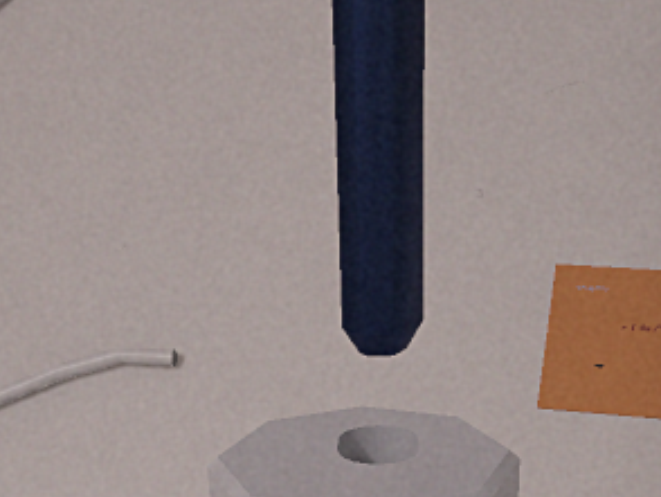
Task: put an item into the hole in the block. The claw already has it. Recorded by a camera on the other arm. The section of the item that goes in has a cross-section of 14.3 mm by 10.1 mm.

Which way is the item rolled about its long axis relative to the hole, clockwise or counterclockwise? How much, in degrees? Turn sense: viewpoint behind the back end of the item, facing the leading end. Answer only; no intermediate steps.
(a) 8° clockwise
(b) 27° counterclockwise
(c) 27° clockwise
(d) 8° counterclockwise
c

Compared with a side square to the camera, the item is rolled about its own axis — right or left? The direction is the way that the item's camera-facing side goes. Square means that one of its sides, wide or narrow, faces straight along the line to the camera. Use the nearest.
Left

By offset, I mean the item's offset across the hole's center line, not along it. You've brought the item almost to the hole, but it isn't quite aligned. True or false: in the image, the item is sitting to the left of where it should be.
False

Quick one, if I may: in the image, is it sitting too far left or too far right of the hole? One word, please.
right

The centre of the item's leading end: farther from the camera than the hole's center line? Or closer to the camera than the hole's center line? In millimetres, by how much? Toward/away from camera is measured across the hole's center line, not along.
5.3 mm farther

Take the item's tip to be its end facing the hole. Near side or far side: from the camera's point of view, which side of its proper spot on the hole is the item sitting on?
Far side

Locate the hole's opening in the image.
[378, 443]

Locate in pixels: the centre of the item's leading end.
[383, 348]

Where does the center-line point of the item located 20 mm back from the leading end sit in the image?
[381, 208]

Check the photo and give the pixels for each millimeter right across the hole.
6.8

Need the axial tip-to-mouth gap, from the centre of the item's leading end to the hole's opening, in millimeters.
12.9

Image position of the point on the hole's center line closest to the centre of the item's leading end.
[376, 359]

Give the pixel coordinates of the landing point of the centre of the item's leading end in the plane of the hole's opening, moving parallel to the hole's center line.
[384, 431]
